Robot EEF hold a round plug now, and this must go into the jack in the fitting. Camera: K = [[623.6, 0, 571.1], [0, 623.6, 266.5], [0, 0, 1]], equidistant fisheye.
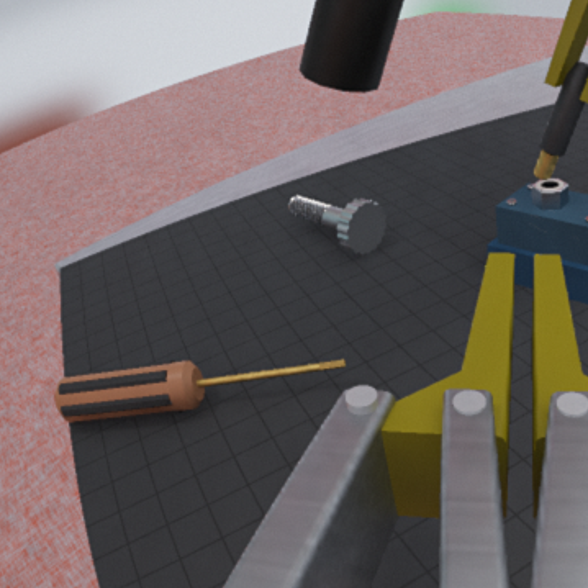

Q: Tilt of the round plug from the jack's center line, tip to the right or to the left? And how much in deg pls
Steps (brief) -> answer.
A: Tip at (541, 177)
50 mm back along its center line: (581, 75)
If it were straight, that would be at (538, 68)
The difference has a component of 42.6 px to the right
At about 2.38 px/mm, that's 42.6 / 2.38 = 17.9 mm
Its top leans asin(17.9 / 50) = 21° that way, so its tip points to the left
Answer: left, 21°
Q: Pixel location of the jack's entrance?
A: (550, 184)
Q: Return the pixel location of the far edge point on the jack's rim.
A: (549, 181)
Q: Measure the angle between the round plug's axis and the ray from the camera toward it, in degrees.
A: 69°
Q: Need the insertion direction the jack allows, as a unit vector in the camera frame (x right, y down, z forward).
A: [0.00, 0.86, 0.51]
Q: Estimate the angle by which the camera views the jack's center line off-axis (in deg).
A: 67°
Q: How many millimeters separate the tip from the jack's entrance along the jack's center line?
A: 4.3 mm
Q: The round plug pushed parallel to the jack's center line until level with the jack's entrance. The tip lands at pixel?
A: (541, 185)
